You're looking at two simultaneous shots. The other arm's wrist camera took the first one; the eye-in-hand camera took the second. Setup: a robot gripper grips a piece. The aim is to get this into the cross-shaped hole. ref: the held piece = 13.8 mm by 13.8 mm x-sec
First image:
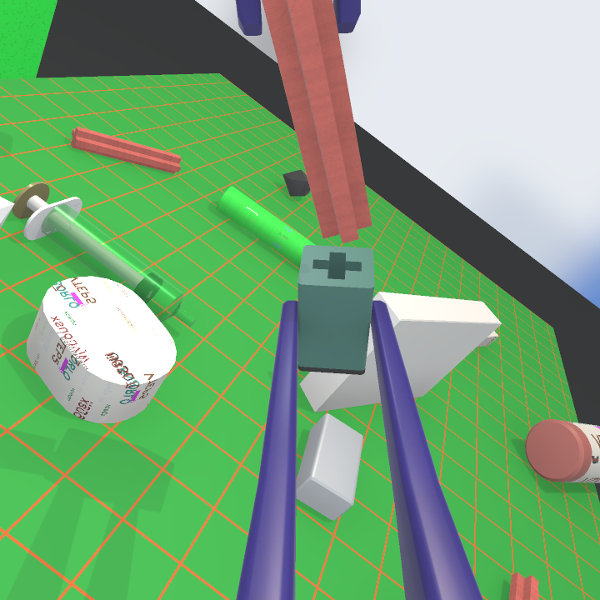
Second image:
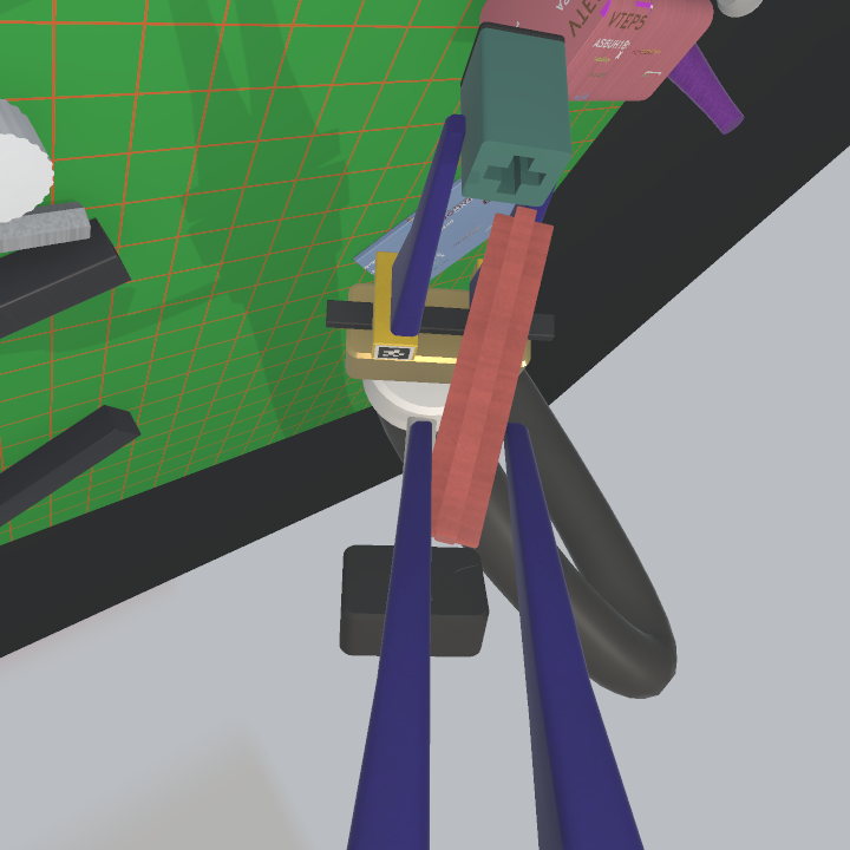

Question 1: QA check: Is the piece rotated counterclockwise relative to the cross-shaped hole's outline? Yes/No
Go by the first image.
Yes

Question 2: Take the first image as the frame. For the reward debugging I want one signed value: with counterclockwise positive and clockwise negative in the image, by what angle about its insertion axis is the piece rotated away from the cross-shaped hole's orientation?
12°

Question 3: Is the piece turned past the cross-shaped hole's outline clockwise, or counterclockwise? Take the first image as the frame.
counterclockwise

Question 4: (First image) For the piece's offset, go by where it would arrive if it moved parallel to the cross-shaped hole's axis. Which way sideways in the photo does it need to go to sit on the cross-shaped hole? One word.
left

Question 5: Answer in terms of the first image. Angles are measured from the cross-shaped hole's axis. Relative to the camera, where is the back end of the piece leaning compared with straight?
Toward the camera

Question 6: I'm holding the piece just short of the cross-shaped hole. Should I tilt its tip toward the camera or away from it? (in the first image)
Toward the camera.

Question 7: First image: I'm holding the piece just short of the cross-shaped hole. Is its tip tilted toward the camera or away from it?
Away from the camera.

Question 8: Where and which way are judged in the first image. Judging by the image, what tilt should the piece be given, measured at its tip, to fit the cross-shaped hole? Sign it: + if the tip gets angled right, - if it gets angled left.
-13°

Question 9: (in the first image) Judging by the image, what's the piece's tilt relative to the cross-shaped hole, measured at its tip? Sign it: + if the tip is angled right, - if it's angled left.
13°

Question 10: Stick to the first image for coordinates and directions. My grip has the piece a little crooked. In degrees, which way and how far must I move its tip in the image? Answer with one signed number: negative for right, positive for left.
13°
